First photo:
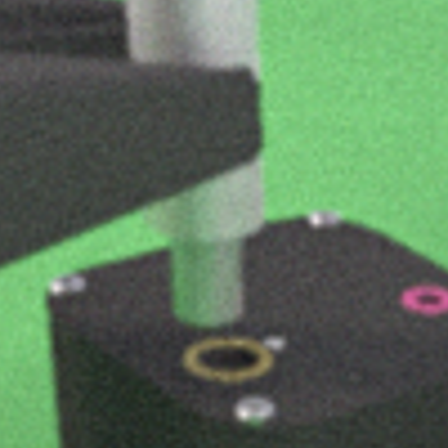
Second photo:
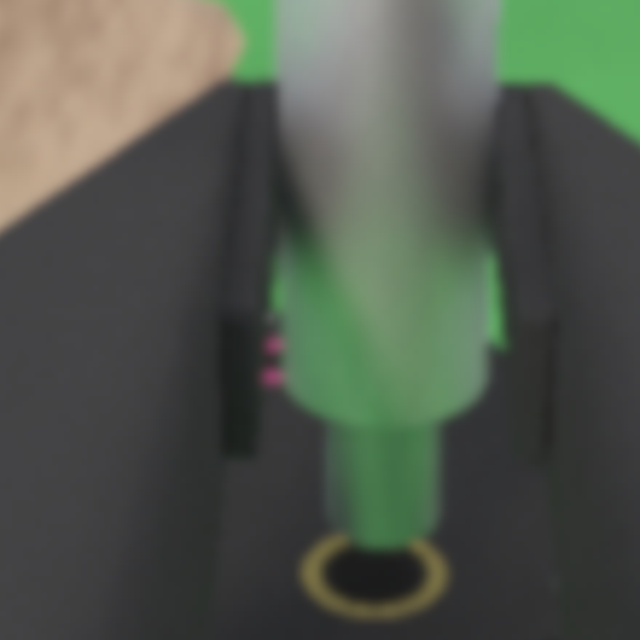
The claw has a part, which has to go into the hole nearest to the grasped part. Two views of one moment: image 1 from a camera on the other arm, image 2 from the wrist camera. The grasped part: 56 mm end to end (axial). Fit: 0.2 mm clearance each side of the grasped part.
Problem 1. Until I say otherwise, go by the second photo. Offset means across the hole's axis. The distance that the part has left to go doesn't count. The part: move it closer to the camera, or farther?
Farther
